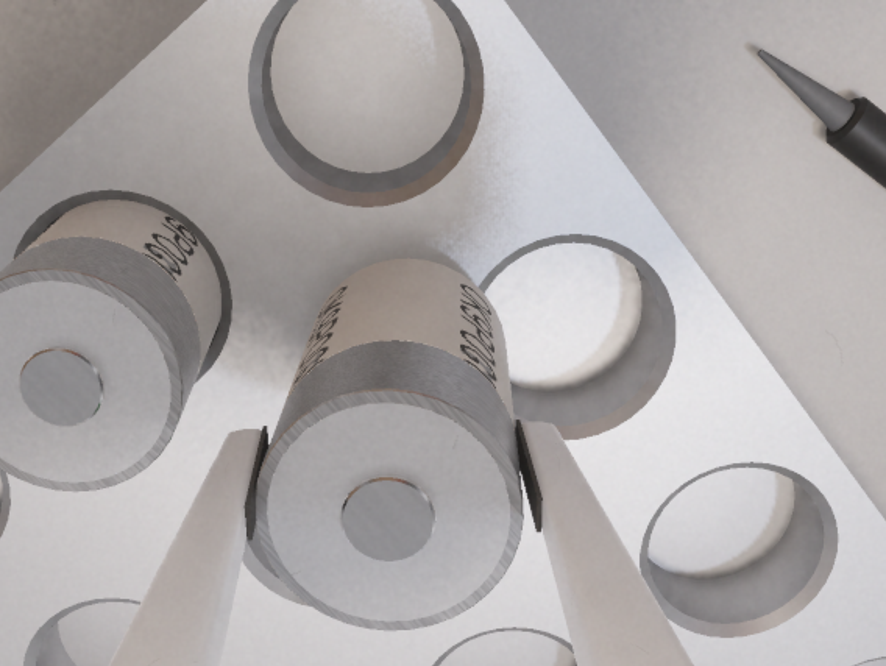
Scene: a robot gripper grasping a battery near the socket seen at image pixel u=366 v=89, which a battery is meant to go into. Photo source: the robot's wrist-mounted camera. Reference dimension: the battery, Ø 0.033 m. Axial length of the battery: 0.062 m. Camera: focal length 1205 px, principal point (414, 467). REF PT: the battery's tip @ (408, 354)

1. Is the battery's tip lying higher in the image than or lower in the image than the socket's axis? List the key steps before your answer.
Tip at (408, 354), socket at (366, 89)
Gap along the axis ≈ 7.1 mm
Pushed straight in, it lands at (407, 341)
Its miss has a component of 251.8 px down in the image
Scale that way ≈ 6.0 px/mm
Offset = 251.8 / 6.0 = 42.0 mm
=> Lower
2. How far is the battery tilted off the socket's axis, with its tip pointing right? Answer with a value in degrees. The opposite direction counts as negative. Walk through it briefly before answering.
Tip at (408, 354)
50 mm back along its center line: (392, 478)
If it were straight, that would be at (416, 478)
The difference has a component of 23.5 px left
At about 7.68 px/mm, that's 23.5 / 7.68 = 3.1 mm
Its tail end leans asin(3.1 / 50) = 4° that way, so its tip points right
=> +4
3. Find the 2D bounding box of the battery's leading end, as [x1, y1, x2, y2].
[310, 258, 506, 444]
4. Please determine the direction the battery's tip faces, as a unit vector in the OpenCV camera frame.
[0.03, -0.41, 0.91]
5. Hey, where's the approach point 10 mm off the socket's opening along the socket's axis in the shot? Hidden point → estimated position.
(366, 97)
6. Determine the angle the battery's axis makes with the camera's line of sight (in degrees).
19
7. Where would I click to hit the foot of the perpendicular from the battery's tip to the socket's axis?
(366, 94)
